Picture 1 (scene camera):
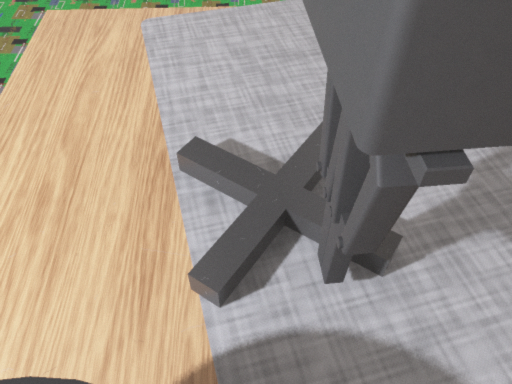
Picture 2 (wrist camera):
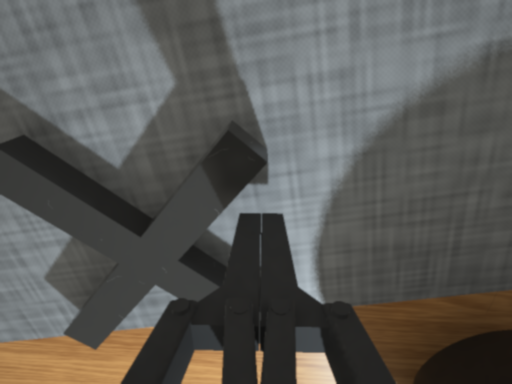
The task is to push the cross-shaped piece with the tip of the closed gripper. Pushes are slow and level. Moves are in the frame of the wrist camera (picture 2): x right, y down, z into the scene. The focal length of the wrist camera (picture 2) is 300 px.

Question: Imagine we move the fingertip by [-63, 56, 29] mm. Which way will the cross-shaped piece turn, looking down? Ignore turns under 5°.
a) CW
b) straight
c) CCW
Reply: a
